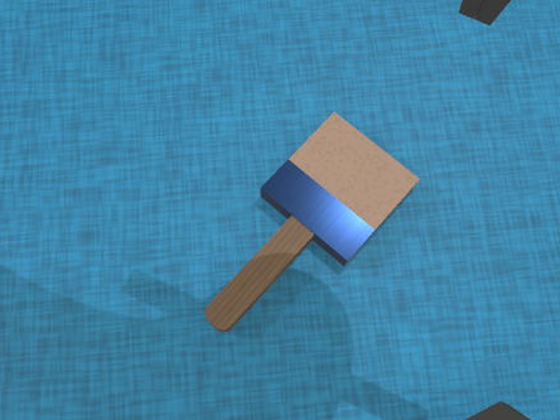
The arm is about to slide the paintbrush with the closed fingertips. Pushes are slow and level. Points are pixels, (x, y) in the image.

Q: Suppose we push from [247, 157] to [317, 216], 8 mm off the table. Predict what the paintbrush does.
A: It slides along with almost no turn.
